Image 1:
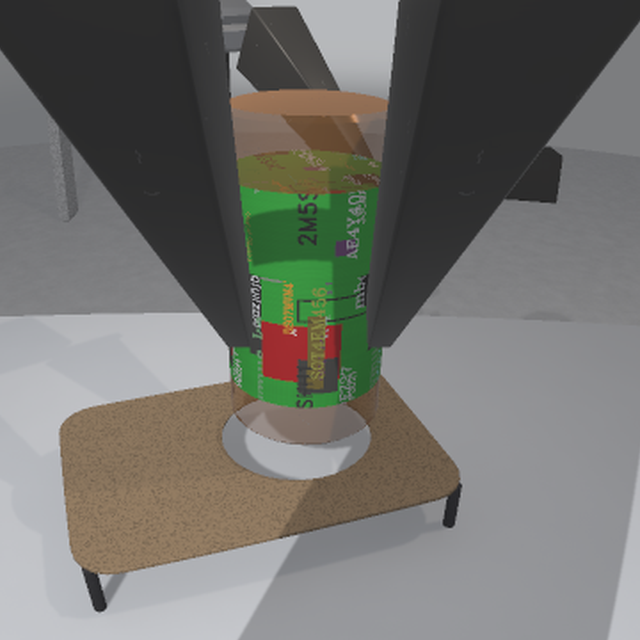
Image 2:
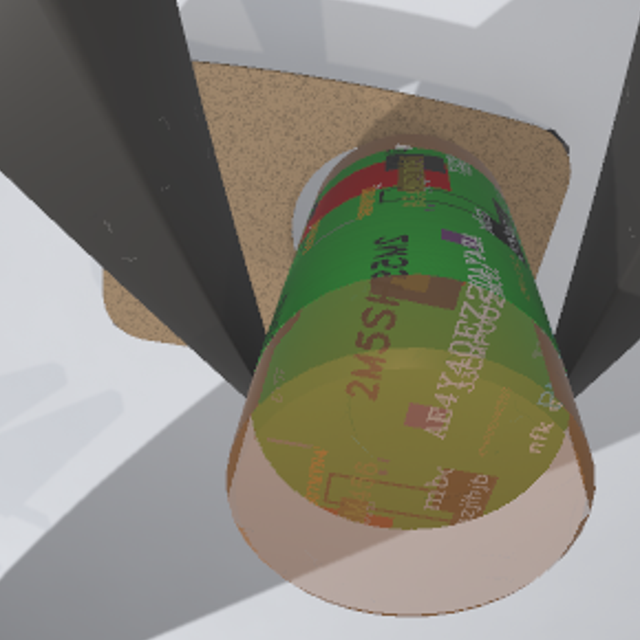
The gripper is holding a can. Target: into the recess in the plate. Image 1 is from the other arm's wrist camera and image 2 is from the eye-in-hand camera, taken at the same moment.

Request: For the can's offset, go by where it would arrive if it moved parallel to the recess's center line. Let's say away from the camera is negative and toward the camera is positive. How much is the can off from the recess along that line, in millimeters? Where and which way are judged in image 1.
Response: -9.3 mm
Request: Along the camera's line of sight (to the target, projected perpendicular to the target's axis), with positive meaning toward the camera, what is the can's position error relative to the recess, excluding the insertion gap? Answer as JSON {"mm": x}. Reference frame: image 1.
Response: {"mm": -9.3}
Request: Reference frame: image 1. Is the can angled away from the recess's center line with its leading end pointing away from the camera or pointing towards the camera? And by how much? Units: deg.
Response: Away, 1°
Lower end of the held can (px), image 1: x=304, y=403
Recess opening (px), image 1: x=296, y=430
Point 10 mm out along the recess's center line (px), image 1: x=296, y=410
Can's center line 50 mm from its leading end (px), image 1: x=306, y=294
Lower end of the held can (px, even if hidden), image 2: x=410, y=225
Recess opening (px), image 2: x=385, y=234
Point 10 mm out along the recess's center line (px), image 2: x=384, y=246
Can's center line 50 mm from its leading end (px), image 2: x=410, y=298
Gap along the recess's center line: 7.2 mm
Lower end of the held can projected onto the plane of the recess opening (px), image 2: x=410, y=217
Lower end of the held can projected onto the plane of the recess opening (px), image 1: x=304, y=418
